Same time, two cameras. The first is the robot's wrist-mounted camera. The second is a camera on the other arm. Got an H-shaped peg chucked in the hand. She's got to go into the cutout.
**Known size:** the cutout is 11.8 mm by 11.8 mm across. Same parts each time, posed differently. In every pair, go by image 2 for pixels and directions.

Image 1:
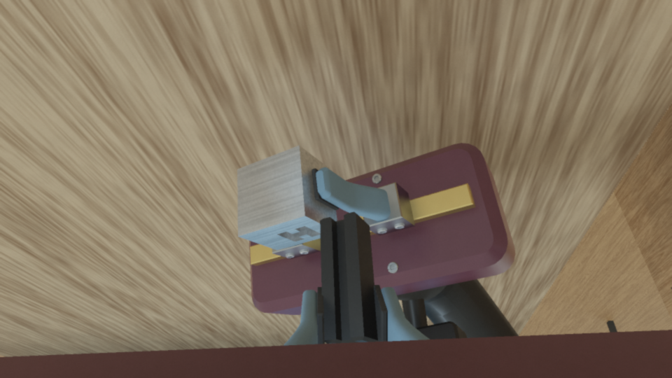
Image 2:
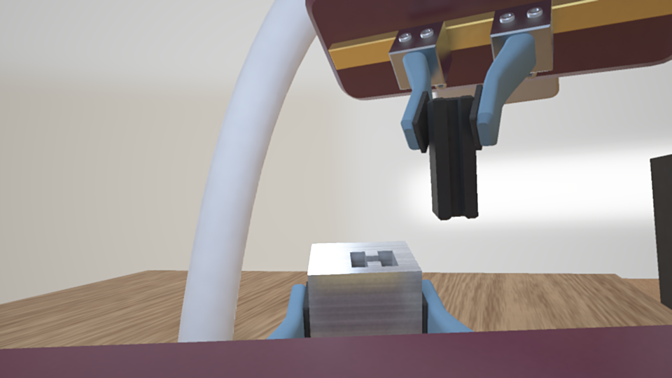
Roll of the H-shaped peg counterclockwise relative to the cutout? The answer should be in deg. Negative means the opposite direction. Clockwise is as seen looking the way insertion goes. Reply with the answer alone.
-4
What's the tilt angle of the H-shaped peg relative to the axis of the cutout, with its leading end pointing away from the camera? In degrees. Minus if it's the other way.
-3

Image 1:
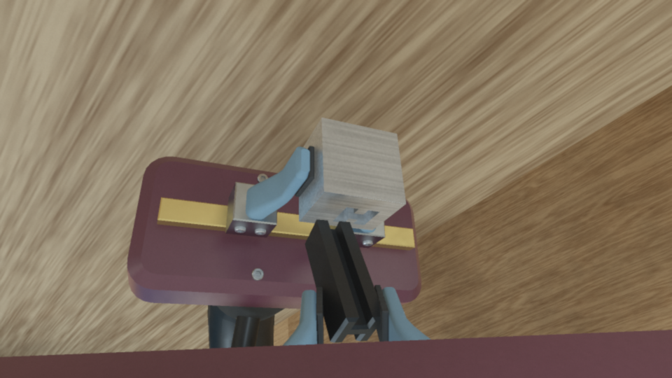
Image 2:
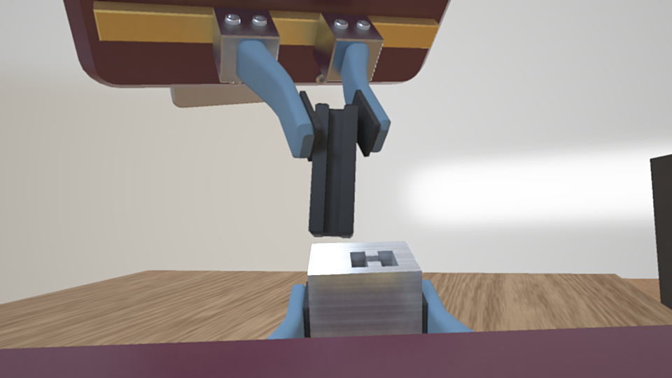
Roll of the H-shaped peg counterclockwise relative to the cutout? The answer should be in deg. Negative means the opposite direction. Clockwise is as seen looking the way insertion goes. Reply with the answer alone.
-2
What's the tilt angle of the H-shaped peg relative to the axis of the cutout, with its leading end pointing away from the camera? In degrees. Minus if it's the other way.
-22

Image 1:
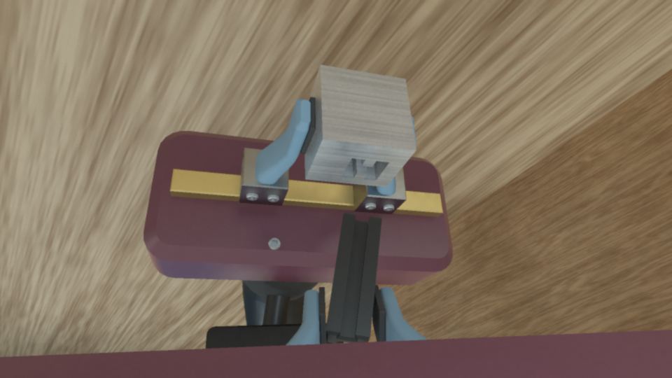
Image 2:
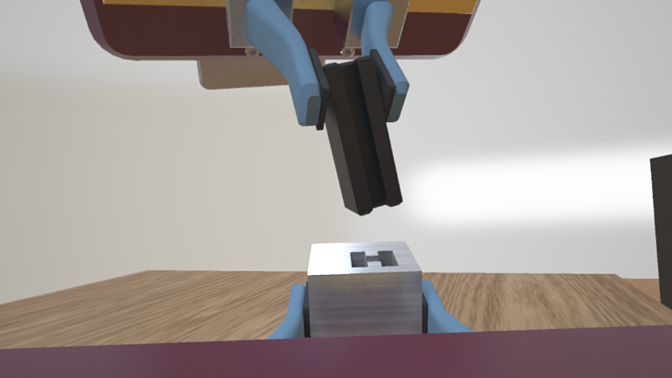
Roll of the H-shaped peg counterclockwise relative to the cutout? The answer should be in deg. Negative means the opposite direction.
15
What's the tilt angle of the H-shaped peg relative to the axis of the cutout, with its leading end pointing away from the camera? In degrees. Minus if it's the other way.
0

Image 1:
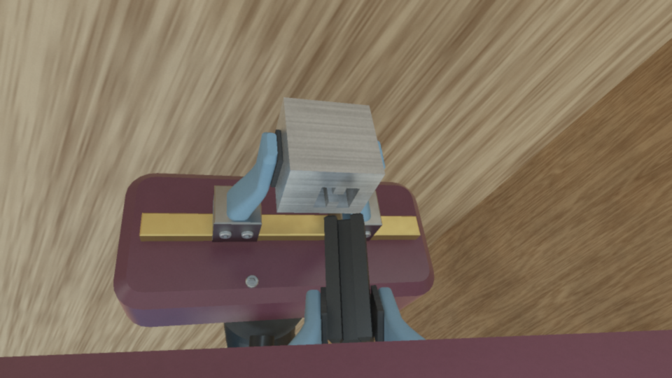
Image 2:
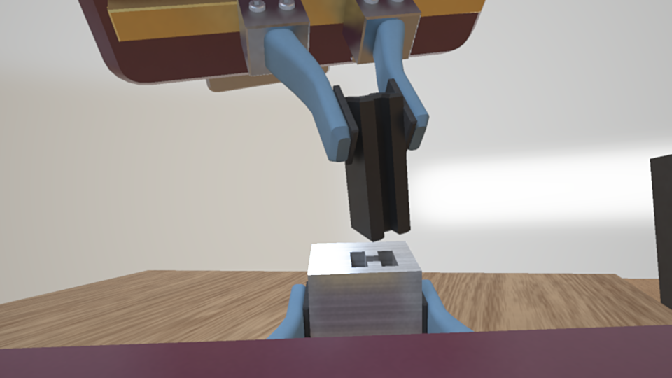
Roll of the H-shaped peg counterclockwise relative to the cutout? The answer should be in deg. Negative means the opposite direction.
23
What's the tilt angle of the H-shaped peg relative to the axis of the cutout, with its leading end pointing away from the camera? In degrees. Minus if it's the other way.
6

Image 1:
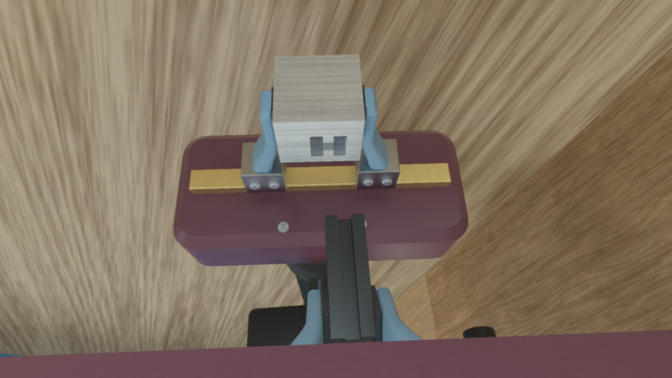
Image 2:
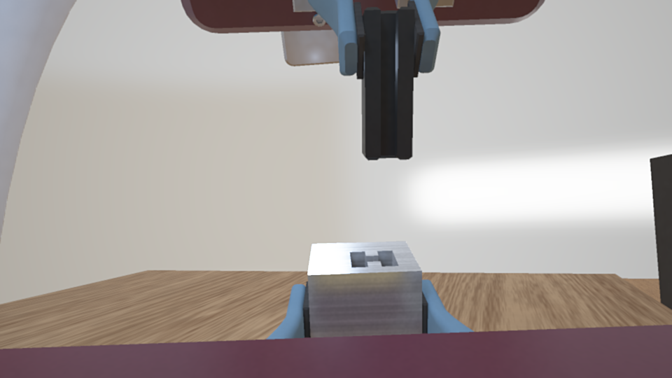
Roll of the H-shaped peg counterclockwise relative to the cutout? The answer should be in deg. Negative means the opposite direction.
0
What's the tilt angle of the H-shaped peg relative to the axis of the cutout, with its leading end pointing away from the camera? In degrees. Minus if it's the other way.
0
